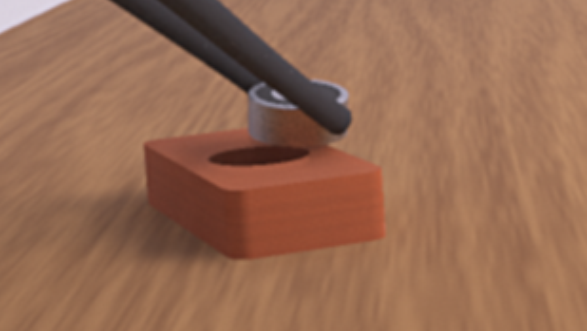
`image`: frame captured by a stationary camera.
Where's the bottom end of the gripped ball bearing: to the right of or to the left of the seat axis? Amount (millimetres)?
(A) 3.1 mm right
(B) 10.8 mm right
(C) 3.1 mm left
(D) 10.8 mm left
B
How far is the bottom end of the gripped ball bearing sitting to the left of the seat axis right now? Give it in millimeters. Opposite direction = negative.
-10.8
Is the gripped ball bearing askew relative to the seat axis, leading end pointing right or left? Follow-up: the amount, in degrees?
4 degrees left
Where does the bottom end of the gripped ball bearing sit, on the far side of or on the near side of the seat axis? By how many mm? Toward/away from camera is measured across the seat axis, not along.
Can't tell exactly from this view: probably between 2.0 mm to the near side and 9.0 mm to the far side. A closer look or another angle would help.
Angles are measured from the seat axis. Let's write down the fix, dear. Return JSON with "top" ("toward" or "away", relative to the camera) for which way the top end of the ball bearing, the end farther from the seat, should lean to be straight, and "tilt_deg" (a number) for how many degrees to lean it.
{"top": "away", "tilt_deg": 9}
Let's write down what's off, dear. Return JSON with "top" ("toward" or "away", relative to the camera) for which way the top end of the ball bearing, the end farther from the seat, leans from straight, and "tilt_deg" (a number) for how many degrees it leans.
{"top": "toward", "tilt_deg": 9}
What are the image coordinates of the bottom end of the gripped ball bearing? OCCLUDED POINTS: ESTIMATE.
(297, 130)
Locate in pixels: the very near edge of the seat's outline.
(258, 165)
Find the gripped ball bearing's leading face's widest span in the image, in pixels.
100
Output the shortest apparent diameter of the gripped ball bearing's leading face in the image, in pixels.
32
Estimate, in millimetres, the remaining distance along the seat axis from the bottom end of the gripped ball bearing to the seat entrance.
4.9 mm
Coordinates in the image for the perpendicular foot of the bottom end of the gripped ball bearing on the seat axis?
(257, 137)
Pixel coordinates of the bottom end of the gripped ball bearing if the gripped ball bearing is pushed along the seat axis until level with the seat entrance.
(299, 148)
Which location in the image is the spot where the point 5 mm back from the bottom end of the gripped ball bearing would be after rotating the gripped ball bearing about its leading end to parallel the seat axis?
(296, 112)
